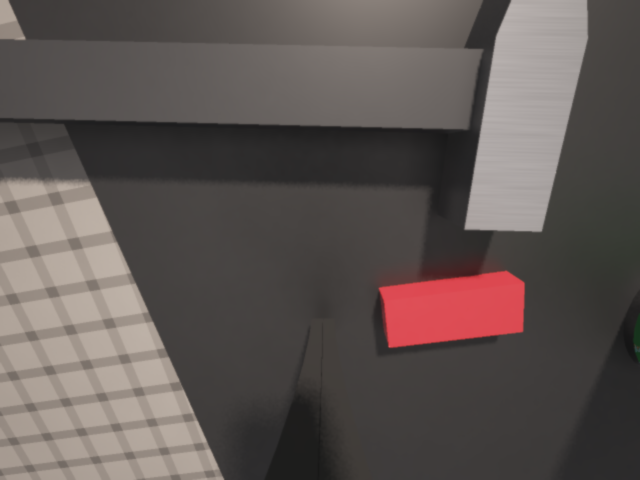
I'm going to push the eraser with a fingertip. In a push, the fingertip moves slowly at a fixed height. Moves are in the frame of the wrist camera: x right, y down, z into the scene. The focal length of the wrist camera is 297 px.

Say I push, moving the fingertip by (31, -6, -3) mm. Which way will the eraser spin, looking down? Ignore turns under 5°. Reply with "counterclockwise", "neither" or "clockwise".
neither
